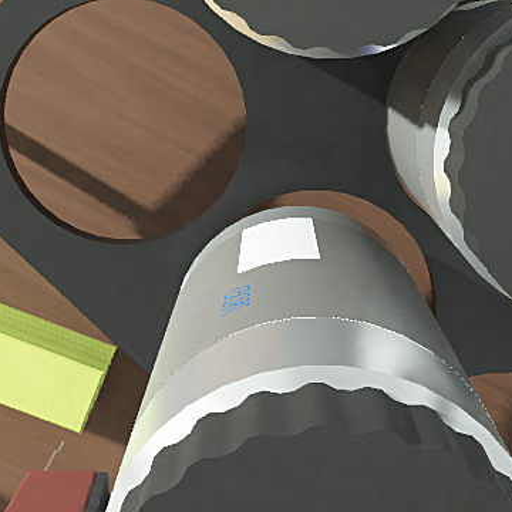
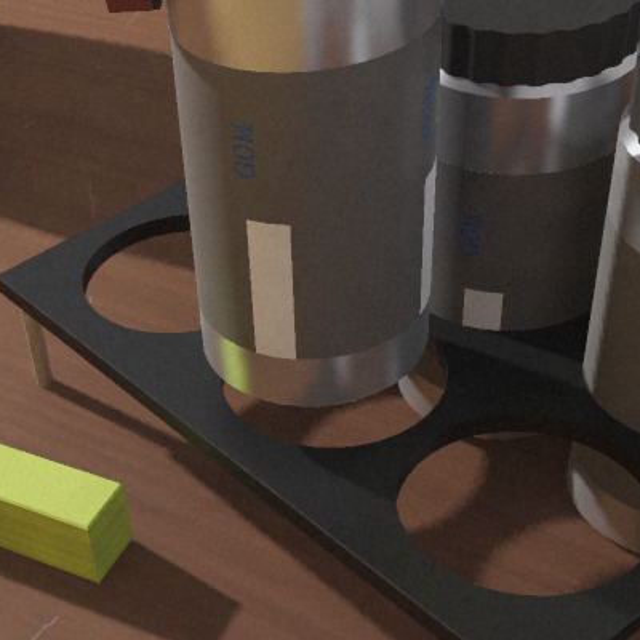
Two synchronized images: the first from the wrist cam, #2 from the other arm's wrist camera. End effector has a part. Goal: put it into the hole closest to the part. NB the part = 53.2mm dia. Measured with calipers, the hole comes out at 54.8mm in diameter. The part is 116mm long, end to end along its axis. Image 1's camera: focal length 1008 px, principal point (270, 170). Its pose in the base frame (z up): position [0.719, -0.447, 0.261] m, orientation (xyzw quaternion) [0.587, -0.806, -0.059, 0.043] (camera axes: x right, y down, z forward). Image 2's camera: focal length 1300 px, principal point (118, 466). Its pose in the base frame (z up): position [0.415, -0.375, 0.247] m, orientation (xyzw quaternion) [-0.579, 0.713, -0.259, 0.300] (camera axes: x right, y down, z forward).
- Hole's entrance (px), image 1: (315, 309)
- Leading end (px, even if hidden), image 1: (297, 325)
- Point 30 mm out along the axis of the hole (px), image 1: (322, 352)
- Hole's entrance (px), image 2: (332, 370)
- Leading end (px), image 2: (314, 338)
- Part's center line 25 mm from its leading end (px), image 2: (311, 252)
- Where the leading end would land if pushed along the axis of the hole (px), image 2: (315, 371)
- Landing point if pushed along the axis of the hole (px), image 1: (296, 311)
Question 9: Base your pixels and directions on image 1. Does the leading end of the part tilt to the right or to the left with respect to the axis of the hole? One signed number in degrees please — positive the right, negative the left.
0
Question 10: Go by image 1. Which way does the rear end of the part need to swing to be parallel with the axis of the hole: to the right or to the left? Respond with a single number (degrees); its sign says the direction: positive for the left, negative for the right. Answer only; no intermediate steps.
0
